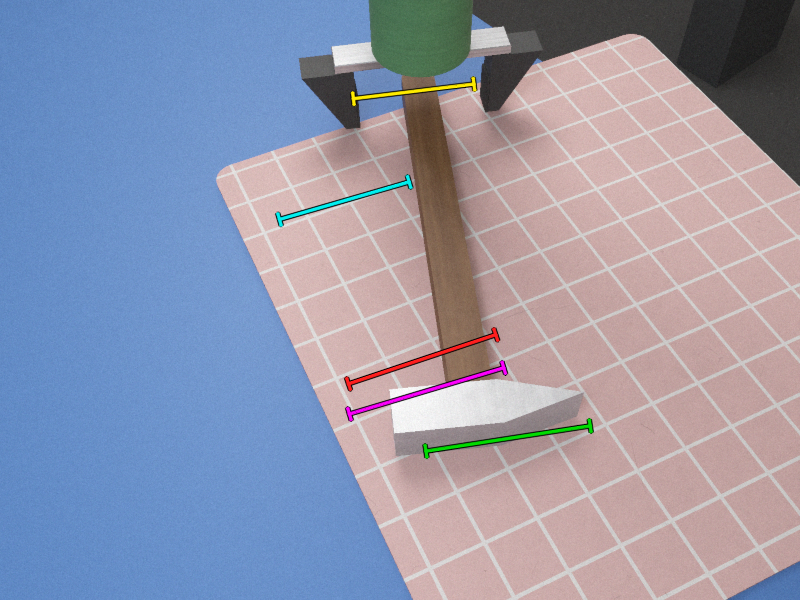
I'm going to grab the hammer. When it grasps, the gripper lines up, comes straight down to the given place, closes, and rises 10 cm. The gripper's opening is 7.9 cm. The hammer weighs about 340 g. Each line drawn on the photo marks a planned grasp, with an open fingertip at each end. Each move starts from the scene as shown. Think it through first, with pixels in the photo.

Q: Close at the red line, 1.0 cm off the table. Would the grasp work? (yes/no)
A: Open fingertips: (348, 383) and (495, 334)
Way in: clear.
The fingers overlap it by 0.8 cm from their tips.
Width at the pads: 2.1 cm
Once gripped, the pads press on it head-on.
Weight: about 340 g
Center of mass: (463, 382), 2.2 cm horizontally from the middle of where it's gripped
The pads can hold that.
Answer: yes

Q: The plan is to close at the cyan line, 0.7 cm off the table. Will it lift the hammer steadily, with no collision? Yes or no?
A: Open fingertips: (279, 219) and (409, 181)
Way in: a finger hits the hammer at (417, 177).
Answer: No

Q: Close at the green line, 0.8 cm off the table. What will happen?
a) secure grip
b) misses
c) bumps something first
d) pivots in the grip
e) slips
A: Open fingertips: (425, 451) and (590, 425)
Way in: a finger hits the hammer at (424, 430).
Answer: c
